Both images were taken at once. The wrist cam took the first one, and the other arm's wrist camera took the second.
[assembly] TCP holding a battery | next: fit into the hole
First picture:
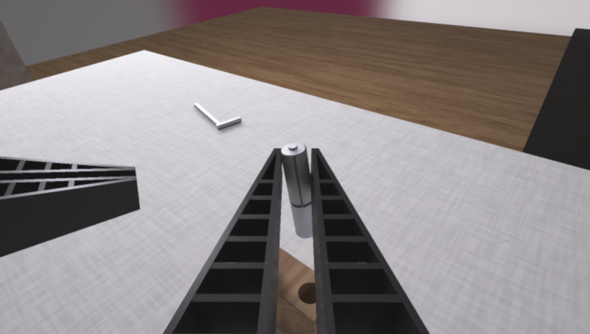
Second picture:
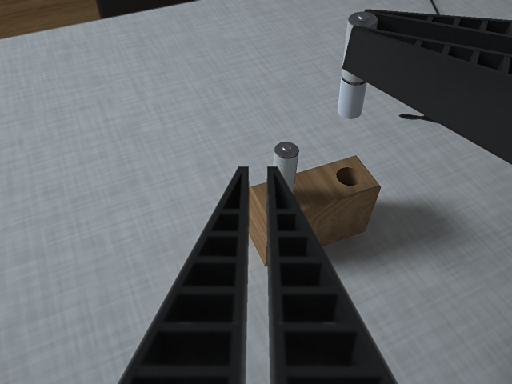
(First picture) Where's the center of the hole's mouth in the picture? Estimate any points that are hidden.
[310, 292]
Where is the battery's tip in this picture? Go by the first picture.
[306, 230]
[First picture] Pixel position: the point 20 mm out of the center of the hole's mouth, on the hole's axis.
[309, 268]
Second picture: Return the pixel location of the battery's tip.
[349, 111]
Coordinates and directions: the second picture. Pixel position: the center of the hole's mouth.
[348, 176]
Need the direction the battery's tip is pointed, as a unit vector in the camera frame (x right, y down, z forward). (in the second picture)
[0.06, 0.60, 0.80]
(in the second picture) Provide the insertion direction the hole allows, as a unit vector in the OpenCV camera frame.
[-0.02, 0.65, 0.76]
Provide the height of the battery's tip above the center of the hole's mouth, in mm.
38.8
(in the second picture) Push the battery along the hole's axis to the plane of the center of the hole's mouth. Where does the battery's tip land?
[335, 172]
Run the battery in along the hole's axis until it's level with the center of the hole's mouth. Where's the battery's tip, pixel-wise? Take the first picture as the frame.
[309, 281]
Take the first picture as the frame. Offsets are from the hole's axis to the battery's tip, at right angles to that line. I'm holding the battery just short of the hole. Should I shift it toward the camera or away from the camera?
I should shift it toward the camera.
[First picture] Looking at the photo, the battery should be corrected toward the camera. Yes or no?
Yes
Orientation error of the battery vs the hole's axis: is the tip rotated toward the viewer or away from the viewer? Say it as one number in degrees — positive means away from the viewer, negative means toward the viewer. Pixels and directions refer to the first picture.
-2.8
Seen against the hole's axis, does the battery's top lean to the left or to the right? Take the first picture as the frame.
Left
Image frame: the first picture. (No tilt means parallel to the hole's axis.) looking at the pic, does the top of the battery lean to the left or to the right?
left
